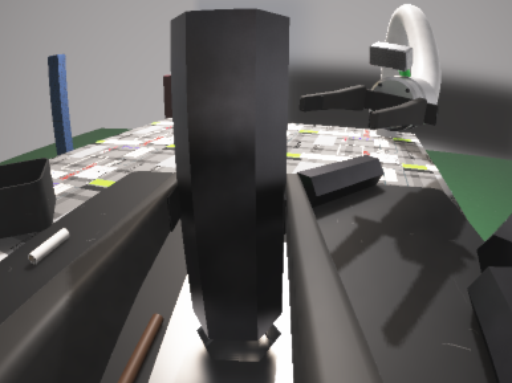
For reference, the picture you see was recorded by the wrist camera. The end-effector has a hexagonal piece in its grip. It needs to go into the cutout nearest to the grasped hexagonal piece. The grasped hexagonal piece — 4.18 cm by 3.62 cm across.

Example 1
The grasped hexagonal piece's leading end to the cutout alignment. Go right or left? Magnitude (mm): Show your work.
Bottom at (236, 312), cutout at (238, 332)
Gap along the axis ≈ 13.4 mm
Pushed straight in, it lands at (238, 332)
Its miss has a component of 0.3 px left
Scale that way ≈ 2.06 px/mm
Offset = 0.3 / 2.06 = 0.1 mm
=> 0.1 mm right
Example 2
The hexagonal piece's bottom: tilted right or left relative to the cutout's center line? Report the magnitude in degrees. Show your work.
Bottom at (236, 312)
50 mm back along its center line: (231, 216)
If it were straight, that would be at (231, 216)
The difference has a component of 0.0 px right
At about 2.55 px/mm, that's 0.0 / 2.55 = 0.0 mm
Its upper end leans asin(0.0 / 50) = 0° that way
=> 0 degrees
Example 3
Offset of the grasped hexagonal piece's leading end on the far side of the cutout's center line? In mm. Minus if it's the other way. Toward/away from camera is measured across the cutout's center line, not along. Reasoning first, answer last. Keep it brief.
Bottom at (236, 312), cutout at (238, 332)
Gap along the axis ≈ 13.4 mm
Pushed straight in, it lands at (238, 332)
Its miss has a component of 0.0 px away from the camera
Scale that way ≈ 1.42 px/mm
Offset = 0.0 / 1.42 = 0.0 mm
=> 0.0
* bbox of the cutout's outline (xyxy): [197, 308, 279, 361]
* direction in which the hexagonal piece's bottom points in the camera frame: [-0.01, 0.94, 0.33]
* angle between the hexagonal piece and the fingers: 90 degrees
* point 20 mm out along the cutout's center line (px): (236, 302)
